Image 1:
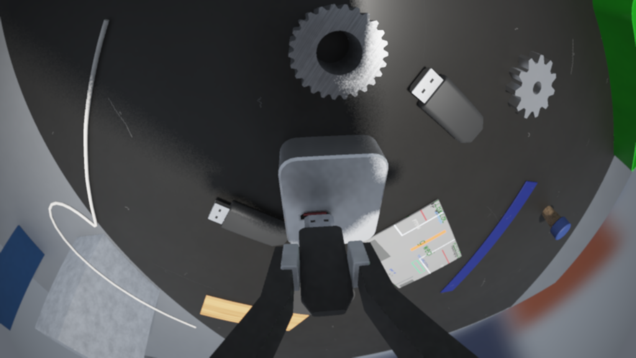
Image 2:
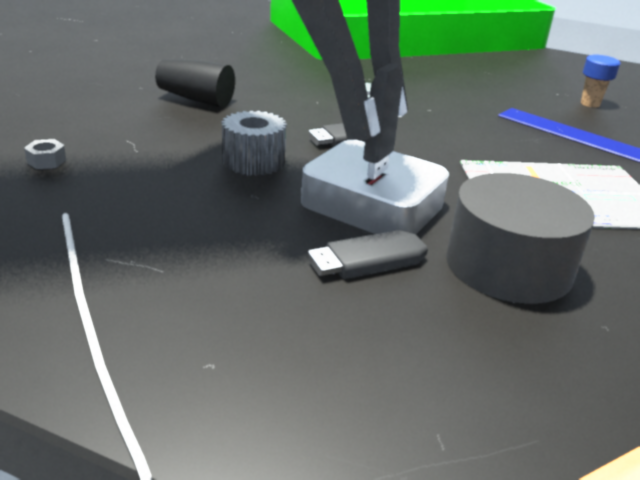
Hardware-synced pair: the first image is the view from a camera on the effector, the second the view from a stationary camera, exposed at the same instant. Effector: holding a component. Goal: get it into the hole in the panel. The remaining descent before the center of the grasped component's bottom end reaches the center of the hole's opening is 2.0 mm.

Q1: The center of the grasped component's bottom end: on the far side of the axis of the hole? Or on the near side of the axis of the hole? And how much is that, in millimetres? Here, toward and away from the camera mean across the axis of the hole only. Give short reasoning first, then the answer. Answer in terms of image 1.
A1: Image 1: tip at (318, 217), hole at (315, 215)
Image 2: tip at (376, 173), hole at (374, 178)
Let g be the gap along the axis, d the offset away from image 1's camera, and s the offset to the right in image 1
s ≈ 1.7 mm
In image 1 it looks 1.3 mm out along the axis: 0.71 g + 0.7 d - 0.01 s = 1.3
In image 2 it looks 2.5 mm out along the axis: 0.9 g - 0.16 d + 0.42 s = 2.5
Solving: g = 2.0 mm, d = -0.1 mm
=> Near side, 0.1 mm
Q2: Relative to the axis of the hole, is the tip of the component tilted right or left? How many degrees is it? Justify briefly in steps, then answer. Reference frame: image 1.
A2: Tip at (318, 217)
30 mm back along its center line: (324, 270)
If it were straight, that would be at (325, 270)
The difference has a component of 1.1 px left
At about 2.5 px/mm, that's 1.1 / 2.5 = 0.4 mm
Its tail end leans asin(0.4 / 30) = 1° that way, so its tip points right
=> Right, 1°
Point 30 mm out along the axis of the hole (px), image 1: (320, 267)
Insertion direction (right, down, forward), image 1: [-0.09, -0.60, 0.79]
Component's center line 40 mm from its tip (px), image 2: (386, 88)
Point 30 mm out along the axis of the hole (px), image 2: (382, 115)
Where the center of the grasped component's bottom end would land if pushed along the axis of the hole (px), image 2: (375, 176)
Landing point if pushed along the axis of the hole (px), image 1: (318, 214)
